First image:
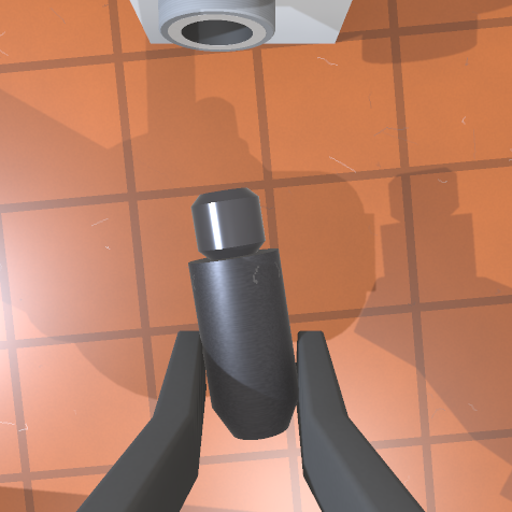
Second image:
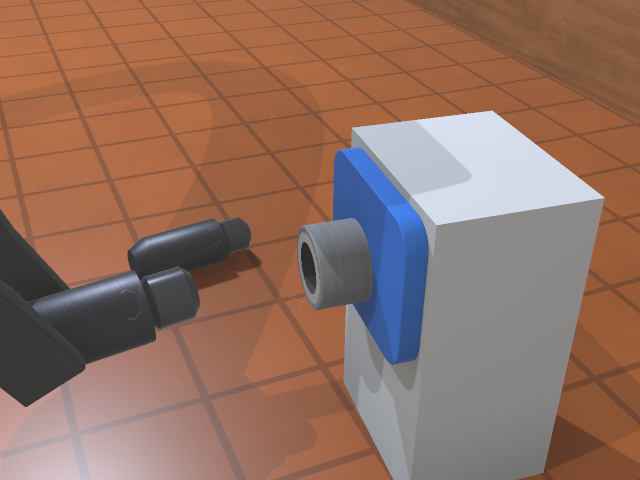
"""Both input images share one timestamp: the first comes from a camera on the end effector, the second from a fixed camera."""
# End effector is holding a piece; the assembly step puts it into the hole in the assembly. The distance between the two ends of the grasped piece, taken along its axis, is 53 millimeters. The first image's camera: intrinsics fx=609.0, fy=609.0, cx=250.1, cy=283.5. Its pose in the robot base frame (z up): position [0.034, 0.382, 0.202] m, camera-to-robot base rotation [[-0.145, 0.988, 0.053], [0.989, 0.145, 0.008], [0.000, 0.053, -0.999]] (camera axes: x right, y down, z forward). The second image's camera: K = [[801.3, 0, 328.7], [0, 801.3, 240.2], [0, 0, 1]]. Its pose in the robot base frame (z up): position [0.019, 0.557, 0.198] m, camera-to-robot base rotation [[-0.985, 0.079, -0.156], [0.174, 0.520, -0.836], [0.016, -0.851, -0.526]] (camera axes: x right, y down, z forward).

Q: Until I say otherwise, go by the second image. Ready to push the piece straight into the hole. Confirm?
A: No. Swing the piece's tail end 8° up in the image and 5° away from the camera, pivoting on its tip. Move the piece 0.6 mm up in the image and 1.0 mm away from the camera. Then push it straight in.
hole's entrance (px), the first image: (217, 33)
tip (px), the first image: (223, 191)
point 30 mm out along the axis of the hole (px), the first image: (217, 176)
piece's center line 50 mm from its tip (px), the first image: (258, 414)
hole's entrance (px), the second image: (308, 268)
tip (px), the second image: (193, 290)
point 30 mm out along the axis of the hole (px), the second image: (204, 285)
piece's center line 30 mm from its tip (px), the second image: (83, 324)
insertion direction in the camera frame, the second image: [0.95, -0.15, 0.28]
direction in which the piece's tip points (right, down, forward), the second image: [0.89, -0.28, 0.36]
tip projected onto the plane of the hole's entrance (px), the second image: (309, 270)
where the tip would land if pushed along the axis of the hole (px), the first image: (222, 33)
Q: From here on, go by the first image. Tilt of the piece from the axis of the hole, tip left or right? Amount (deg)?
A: left, 9°
